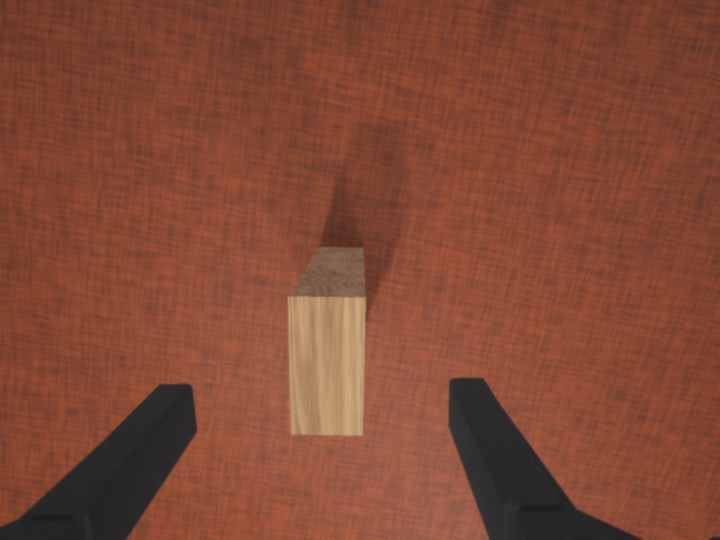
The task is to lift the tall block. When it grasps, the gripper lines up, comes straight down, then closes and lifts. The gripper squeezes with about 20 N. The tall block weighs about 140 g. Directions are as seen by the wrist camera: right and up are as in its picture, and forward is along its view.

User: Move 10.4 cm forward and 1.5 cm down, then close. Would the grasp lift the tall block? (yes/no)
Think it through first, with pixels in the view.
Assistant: Open fingertips: (280, 368) and (401, 365)
Their height above the table: 10.3 cm
Way in: clear.
The fingers overlap it by 2.7 cm from their tips.
Width at the pads: 3.1 cm
Once gripped, the pads press on it head-on.
Weight: about 140 g
Center of mass: (335, 318), 1.2 cm horizontally from the middle of where it's gripped
The pads can hold that.
Answer: yes
